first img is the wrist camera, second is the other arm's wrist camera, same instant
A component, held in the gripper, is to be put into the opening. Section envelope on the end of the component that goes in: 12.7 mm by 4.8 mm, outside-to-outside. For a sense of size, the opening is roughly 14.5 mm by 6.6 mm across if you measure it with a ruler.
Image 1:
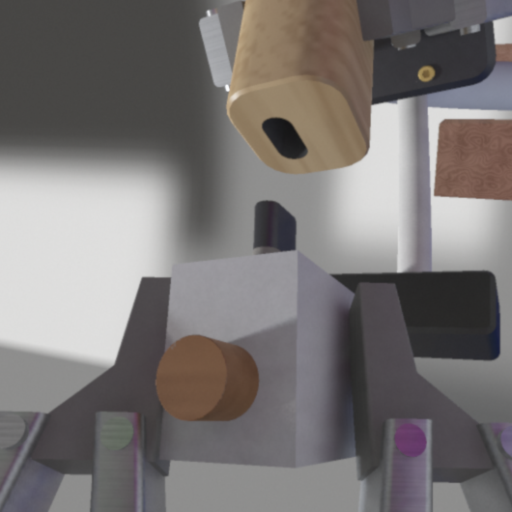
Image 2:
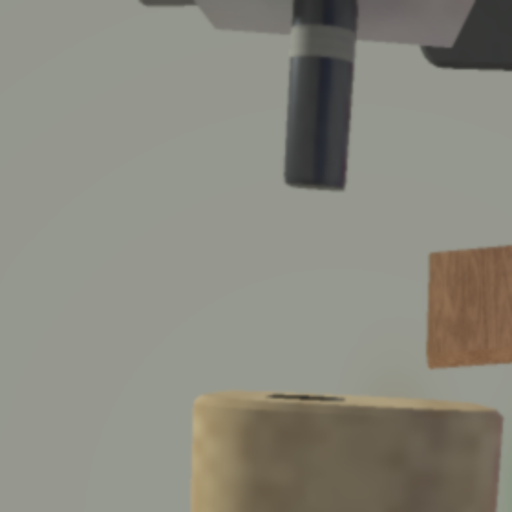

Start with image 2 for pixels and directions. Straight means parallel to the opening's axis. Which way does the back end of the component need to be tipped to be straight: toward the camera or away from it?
The back end needs to be tipped away from the camera.
